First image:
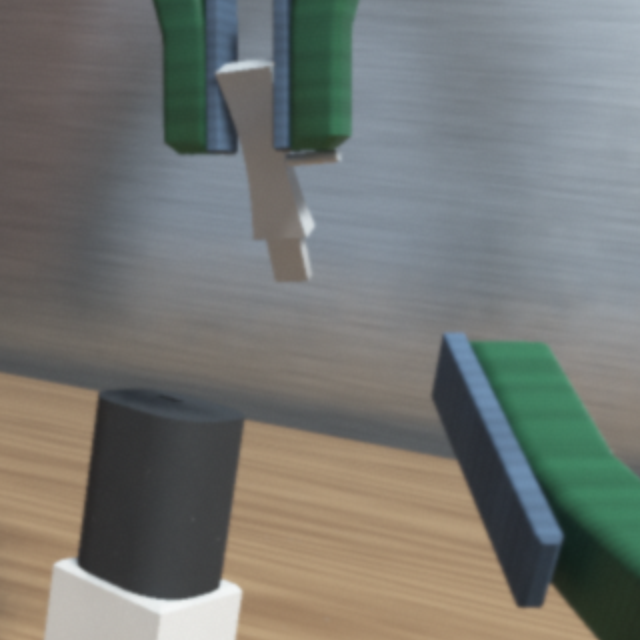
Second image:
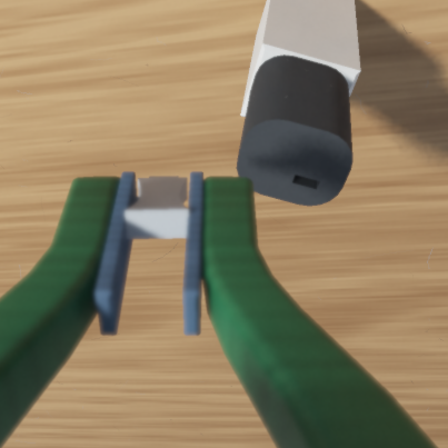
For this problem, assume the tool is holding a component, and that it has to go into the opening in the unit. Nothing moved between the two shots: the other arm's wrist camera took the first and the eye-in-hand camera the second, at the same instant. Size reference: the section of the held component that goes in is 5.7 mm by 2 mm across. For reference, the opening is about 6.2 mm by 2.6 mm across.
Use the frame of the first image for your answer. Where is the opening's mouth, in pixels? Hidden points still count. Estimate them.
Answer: [167, 398]
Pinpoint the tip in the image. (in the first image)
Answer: [293, 279]
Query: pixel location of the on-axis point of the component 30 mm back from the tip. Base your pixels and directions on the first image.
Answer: [255, 104]
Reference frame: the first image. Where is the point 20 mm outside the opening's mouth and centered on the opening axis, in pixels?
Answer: [181, 295]
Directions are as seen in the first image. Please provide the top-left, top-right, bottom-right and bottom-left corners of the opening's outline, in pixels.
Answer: [151, 395], [159, 394], [184, 401], [175, 402]
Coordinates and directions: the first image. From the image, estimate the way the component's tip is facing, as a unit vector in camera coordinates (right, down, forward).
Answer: [0.26, 0.87, 0.42]
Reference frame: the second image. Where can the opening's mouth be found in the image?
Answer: [305, 182]
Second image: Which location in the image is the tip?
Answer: [163, 181]
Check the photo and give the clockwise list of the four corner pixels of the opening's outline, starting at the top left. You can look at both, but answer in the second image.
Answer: [295, 174], [320, 181], [316, 189], [292, 182]
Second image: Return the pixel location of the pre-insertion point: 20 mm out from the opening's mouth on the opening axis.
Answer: [303, 237]
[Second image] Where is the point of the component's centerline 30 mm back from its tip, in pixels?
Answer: [158, 214]
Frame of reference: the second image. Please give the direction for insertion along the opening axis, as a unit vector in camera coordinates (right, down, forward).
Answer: [0.13, -0.58, 0.80]
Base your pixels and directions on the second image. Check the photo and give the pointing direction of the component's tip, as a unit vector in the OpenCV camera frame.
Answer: [-0.05, -0.15, 0.99]
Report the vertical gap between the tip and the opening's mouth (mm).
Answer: 27.7 mm
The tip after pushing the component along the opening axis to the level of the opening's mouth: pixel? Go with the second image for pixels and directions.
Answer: [187, 109]
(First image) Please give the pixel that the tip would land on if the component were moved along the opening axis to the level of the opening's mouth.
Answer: [269, 443]
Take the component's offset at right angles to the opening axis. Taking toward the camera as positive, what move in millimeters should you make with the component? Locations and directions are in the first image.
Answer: -28.1 mm
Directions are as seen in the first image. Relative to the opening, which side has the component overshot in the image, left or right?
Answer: Right
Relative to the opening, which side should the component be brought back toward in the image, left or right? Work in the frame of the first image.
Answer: Left
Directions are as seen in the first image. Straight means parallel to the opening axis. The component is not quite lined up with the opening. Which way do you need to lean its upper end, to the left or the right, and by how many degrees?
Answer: To the right, 20°
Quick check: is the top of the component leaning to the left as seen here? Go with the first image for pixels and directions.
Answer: Yes.
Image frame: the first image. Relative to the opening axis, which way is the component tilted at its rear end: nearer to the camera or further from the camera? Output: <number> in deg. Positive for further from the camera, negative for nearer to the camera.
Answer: -22
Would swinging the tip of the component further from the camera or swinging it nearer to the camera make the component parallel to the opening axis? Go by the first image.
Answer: Nearer
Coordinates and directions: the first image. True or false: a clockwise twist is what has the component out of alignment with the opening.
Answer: False
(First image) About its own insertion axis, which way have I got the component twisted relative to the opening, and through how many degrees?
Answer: Counterclockwise, through 15 degrees.
